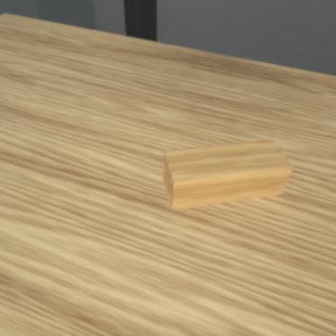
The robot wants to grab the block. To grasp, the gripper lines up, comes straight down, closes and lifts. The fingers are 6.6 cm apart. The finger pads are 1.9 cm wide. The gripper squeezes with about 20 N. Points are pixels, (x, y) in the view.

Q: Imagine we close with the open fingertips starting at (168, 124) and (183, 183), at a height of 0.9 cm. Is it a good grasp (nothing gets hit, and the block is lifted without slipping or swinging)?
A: No
